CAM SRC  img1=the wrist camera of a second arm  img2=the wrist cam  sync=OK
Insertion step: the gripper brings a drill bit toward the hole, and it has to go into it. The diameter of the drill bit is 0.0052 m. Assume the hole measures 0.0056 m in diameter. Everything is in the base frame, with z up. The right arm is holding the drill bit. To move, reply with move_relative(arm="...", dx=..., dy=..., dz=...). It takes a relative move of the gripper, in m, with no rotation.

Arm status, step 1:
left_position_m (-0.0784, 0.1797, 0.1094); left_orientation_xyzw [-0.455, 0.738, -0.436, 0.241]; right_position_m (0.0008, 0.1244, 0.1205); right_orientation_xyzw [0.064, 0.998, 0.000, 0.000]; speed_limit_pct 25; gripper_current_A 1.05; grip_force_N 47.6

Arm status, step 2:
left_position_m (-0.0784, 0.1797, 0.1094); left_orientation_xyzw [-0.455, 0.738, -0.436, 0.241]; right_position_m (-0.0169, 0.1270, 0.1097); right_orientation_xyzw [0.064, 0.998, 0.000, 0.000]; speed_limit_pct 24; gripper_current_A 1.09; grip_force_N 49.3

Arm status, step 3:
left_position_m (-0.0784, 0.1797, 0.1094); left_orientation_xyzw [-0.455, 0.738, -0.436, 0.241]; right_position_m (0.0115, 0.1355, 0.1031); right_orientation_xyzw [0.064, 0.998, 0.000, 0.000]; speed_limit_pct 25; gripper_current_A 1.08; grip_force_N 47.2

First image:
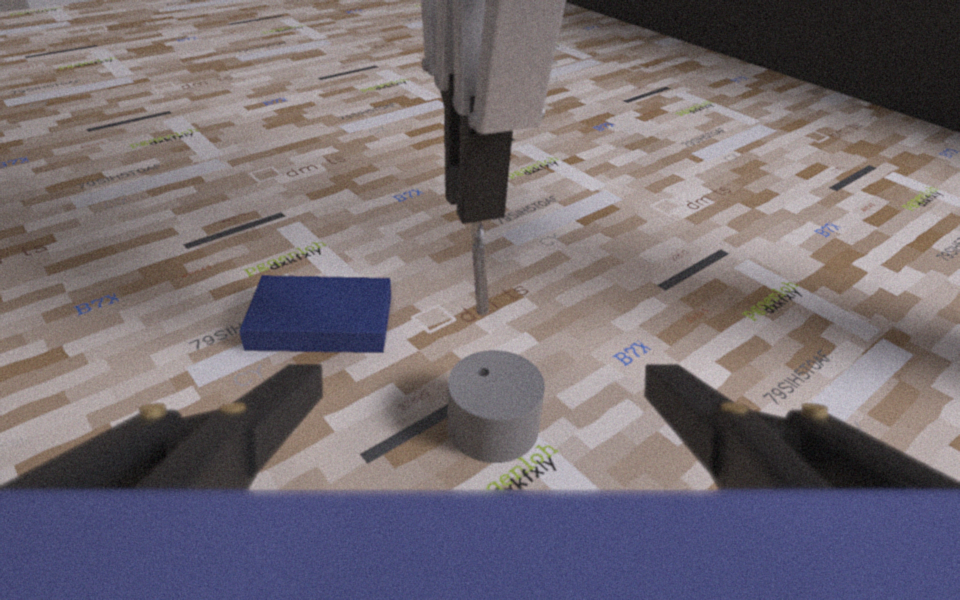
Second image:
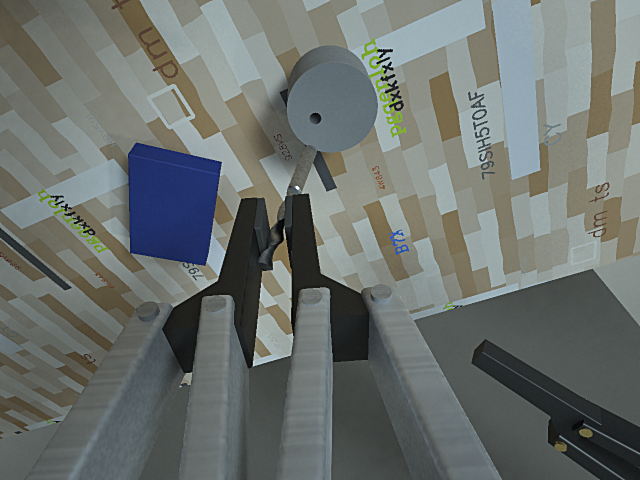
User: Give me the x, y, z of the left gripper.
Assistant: (-0.0784, 0.1797, 0.1094)
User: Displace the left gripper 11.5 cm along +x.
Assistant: move_relative(arm="left", dx=0.1150, dy=0.0000, dz=0.0000)
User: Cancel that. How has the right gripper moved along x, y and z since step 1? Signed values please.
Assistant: (0.0107, 0.0111, -0.0174)
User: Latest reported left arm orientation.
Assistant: [-0.455, 0.738, -0.436, 0.241]
